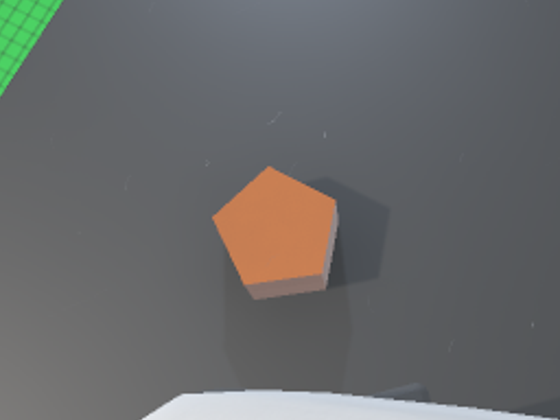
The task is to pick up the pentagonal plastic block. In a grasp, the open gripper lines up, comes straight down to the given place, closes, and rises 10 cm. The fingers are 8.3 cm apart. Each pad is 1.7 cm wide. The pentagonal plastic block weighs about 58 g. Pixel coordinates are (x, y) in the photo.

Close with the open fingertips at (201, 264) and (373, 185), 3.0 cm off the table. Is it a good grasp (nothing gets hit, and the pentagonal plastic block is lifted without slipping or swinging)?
Yes.
